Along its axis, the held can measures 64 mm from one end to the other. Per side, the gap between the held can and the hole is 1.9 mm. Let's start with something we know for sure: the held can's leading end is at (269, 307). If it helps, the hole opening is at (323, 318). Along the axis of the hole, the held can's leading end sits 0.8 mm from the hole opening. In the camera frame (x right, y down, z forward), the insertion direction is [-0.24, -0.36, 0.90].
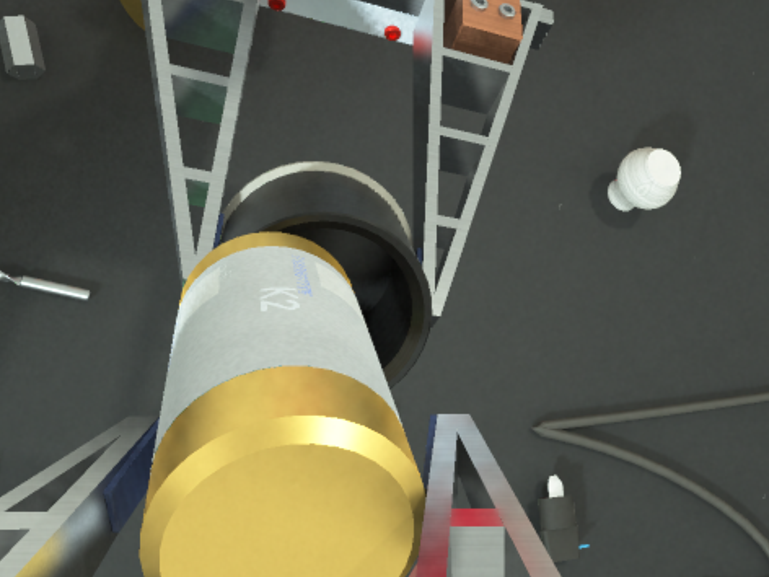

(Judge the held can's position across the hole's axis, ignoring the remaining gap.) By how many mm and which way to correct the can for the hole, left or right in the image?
9.5 mm right
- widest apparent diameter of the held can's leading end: 150 px
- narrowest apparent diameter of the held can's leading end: 131 px
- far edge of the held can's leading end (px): (273, 371)
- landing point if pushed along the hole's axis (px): (269, 306)
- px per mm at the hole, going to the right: 5.5
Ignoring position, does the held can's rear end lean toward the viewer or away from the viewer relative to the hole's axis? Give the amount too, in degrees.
0 degrees
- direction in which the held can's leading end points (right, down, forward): [-0.29, -0.36, 0.89]
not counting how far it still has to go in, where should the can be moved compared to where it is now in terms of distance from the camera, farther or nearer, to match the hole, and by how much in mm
farther, 3.2 mm
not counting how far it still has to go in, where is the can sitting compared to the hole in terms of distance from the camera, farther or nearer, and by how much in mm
nearer, 3.2 mm
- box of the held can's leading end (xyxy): [192, 239, 342, 371]
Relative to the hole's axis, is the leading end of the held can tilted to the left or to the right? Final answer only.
left
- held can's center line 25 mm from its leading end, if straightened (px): (267, 374)
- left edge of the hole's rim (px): (228, 324)
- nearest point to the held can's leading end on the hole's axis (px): (323, 320)
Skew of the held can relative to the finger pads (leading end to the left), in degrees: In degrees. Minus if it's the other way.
17
